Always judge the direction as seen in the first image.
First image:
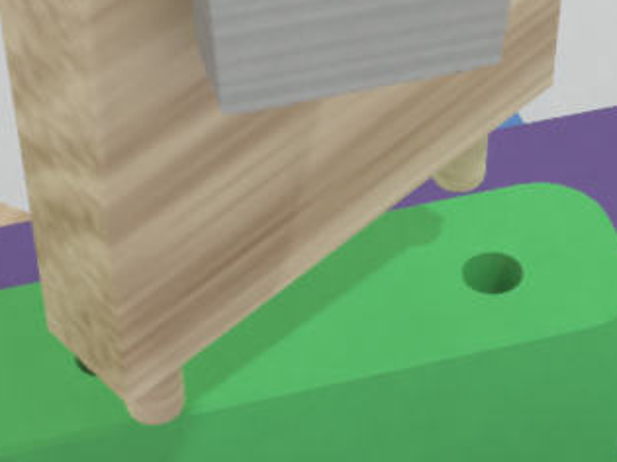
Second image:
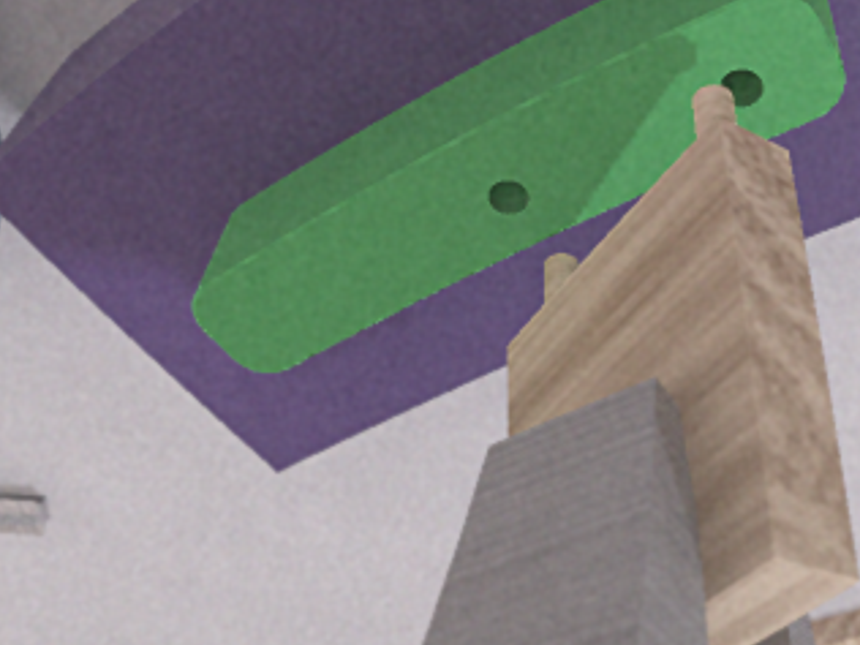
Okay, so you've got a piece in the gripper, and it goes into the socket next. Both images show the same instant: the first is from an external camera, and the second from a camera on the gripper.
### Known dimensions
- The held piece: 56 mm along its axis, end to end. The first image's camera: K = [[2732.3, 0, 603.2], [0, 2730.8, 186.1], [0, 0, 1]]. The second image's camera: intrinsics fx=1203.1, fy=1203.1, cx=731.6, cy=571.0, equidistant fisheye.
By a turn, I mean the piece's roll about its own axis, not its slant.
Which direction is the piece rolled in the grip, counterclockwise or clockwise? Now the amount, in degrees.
27 deg counterclockwise
